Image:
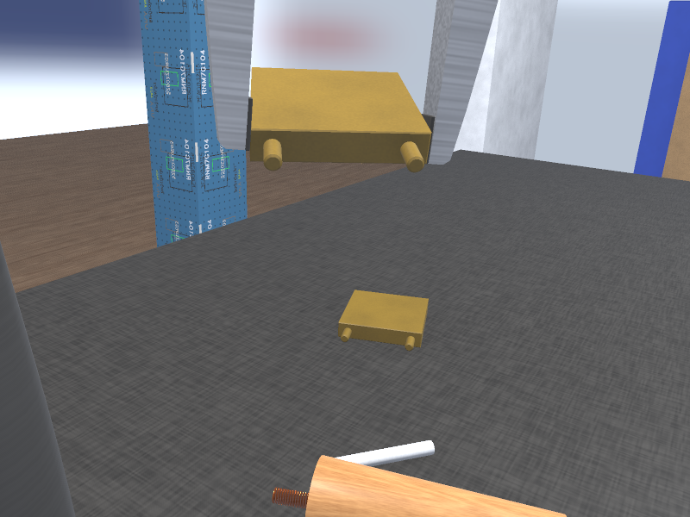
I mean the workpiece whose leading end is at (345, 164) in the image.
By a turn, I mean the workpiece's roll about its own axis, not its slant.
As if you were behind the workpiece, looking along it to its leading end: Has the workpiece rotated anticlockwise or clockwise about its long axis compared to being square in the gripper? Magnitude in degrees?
Clockwise, 7°

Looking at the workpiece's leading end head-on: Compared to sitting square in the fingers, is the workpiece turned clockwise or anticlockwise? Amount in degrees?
Anticlockwise, 7°
